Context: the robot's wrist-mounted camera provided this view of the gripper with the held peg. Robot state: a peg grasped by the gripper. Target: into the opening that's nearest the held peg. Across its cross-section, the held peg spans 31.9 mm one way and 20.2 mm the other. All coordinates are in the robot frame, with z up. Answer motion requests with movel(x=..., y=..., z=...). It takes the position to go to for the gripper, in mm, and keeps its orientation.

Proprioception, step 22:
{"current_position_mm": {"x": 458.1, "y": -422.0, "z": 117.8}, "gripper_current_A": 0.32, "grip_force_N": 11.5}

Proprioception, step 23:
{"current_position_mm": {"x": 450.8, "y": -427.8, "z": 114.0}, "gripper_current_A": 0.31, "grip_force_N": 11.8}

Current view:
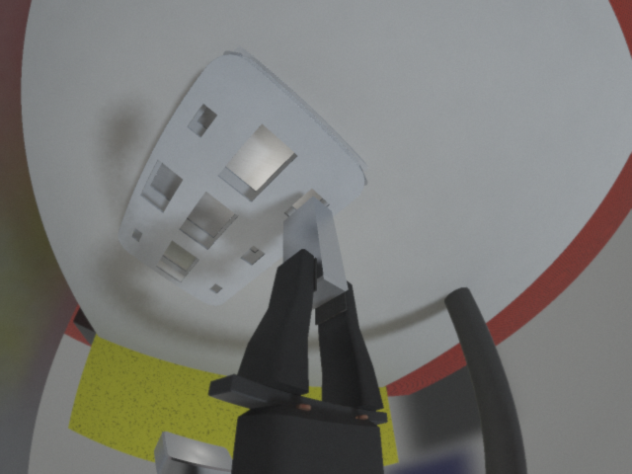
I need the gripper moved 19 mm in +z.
movel(x=450.8, y=-427.8, z=133.0)
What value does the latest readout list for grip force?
11.8 N
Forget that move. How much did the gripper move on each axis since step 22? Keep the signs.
{"x": -7.3, "y": -5.8, "z": -3.8}
